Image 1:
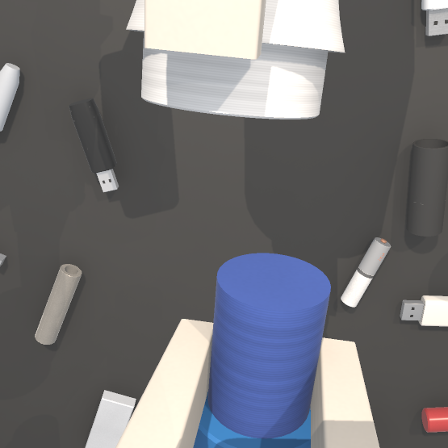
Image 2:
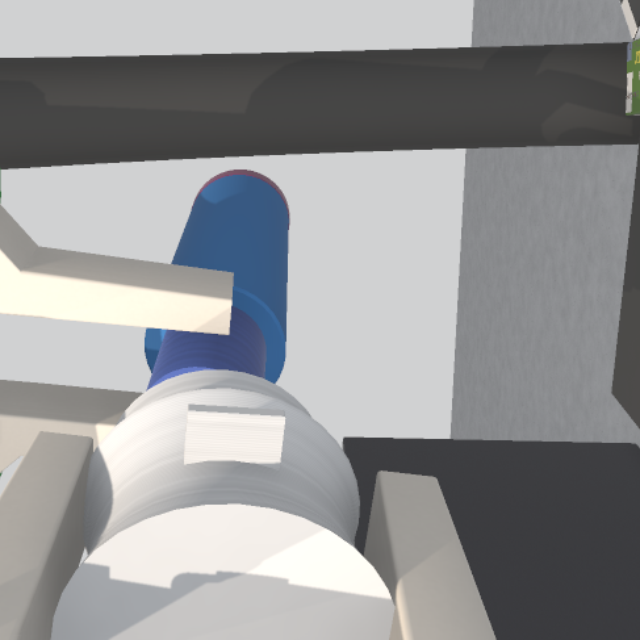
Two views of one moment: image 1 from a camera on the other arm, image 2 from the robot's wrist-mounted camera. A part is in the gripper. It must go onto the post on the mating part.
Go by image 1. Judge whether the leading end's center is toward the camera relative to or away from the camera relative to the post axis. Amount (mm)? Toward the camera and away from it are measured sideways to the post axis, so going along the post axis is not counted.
away, 4.9 mm
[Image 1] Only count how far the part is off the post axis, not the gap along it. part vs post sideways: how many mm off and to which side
10.5 mm, left
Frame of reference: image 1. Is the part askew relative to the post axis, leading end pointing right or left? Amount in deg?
0°
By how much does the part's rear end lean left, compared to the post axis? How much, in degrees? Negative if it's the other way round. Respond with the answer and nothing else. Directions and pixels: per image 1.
0
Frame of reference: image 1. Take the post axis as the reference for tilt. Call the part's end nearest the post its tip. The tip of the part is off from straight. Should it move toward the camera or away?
away
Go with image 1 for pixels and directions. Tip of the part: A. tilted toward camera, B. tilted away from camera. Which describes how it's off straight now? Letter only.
A
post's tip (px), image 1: (273, 279)
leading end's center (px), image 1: (230, 105)
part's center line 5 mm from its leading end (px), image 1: (233, 75)
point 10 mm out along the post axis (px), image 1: (280, 229)
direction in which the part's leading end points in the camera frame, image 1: [-0.10, 0.94, 0.32]
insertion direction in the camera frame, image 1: [-0.09, 0.90, 0.42]
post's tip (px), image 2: (200, 421)
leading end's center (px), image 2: (215, 466)
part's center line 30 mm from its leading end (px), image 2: (223, 630)
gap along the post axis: 29.6 mm
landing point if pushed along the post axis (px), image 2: (230, 368)
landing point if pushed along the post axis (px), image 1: (219, 261)
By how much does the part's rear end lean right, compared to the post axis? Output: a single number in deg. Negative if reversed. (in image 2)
6
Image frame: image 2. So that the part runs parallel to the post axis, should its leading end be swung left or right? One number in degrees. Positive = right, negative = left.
6
